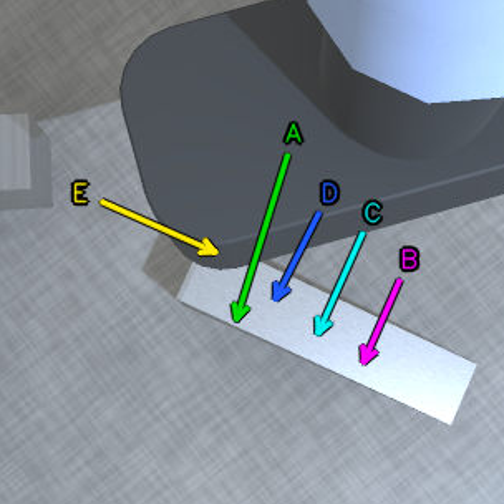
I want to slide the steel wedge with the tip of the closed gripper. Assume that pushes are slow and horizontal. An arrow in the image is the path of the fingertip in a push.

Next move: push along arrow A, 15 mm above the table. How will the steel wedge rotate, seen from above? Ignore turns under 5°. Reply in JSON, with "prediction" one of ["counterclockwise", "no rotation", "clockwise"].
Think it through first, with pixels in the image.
The push goes from [287, 155] to [236, 318].
In the image, it goes mostly down.
The center of mass is at [295, 318].
The push's line passes left of the center of mass.
Pushing down, left of the center of mass, turns it counterclockwise.
Answer: {"prediction": "counterclockwise"}
